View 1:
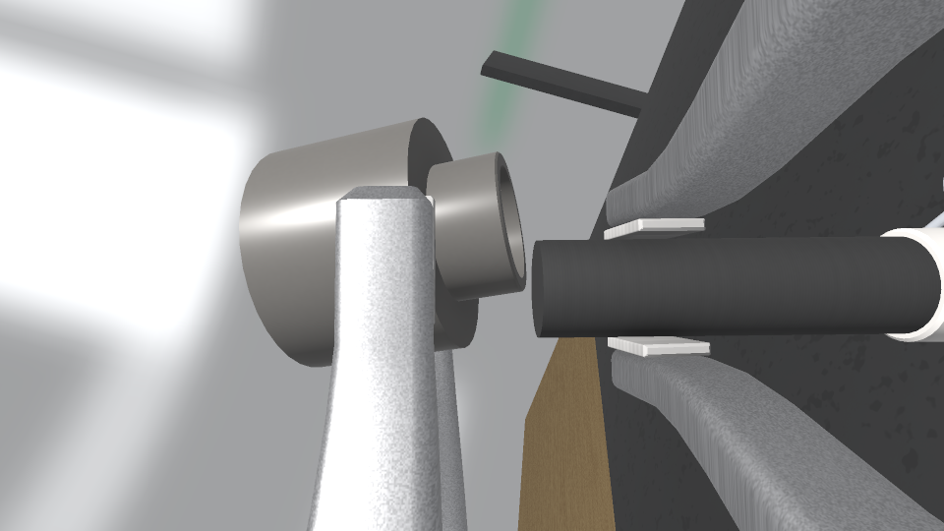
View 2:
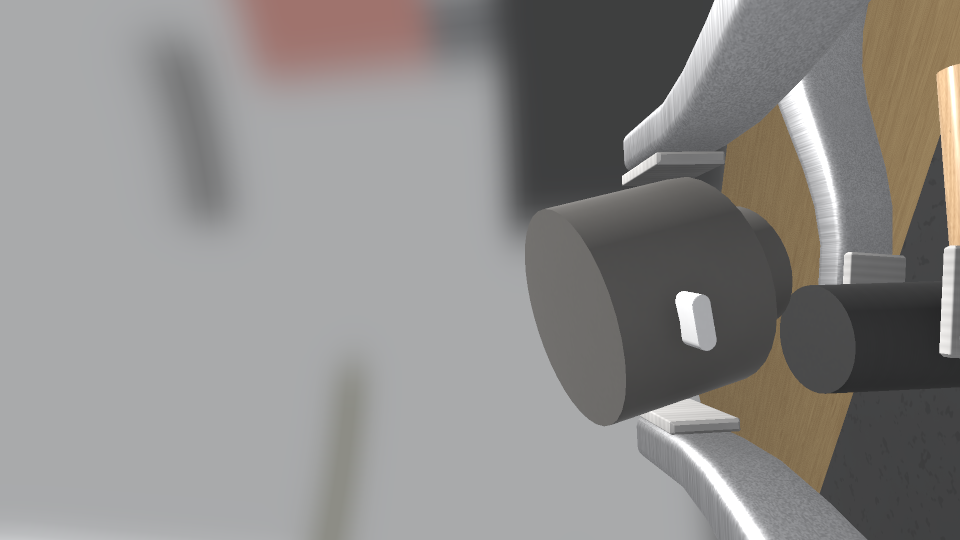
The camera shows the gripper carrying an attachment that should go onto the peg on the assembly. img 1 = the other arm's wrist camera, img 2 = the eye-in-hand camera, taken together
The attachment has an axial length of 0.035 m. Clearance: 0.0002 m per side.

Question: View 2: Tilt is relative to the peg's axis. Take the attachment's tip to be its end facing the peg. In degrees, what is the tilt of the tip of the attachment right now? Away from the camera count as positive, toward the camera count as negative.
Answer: +7°

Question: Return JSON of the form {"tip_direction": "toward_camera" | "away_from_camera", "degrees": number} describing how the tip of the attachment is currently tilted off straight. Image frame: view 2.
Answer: {"tip_direction": "away_from_camera", "degrees": 7}

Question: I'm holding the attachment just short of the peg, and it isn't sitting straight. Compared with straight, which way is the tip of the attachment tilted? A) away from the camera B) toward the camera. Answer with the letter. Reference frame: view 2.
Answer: A

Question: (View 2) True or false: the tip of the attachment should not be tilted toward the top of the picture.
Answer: True

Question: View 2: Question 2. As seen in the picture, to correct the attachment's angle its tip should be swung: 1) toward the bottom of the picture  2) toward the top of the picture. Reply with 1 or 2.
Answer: 1

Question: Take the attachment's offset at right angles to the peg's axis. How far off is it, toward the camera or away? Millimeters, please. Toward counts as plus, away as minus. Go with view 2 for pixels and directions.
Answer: -9.7 mm

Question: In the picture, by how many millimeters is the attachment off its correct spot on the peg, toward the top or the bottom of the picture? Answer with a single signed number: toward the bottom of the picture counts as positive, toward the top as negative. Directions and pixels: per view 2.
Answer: -12.9 mm

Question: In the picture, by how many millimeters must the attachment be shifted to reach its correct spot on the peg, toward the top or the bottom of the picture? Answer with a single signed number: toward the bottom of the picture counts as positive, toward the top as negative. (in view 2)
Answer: +12.9 mm

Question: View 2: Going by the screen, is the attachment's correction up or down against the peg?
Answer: The correction is down on the screen.
